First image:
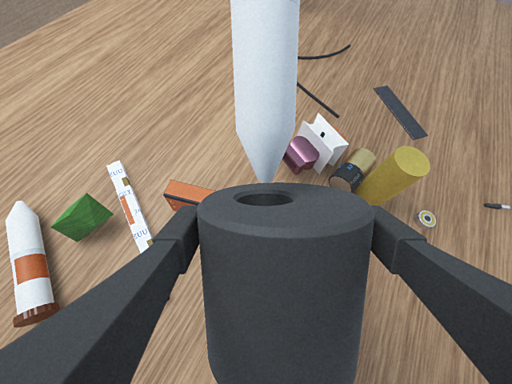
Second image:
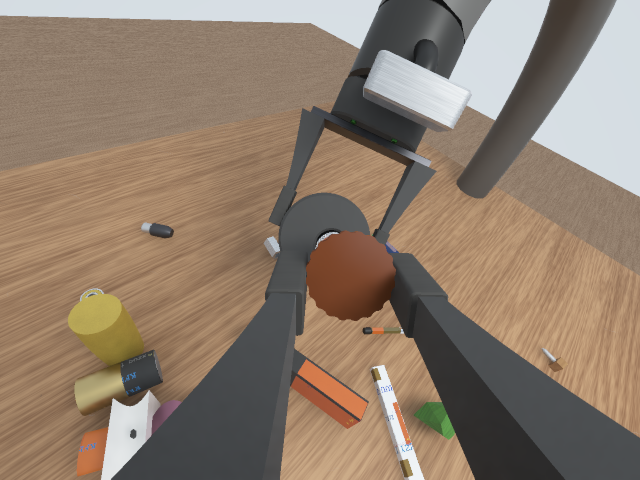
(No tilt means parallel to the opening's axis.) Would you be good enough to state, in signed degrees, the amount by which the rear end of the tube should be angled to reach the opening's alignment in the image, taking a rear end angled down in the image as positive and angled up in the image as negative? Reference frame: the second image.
+4°

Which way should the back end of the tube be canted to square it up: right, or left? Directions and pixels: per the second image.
It should be canted left.

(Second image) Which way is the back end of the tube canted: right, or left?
It's canted right.
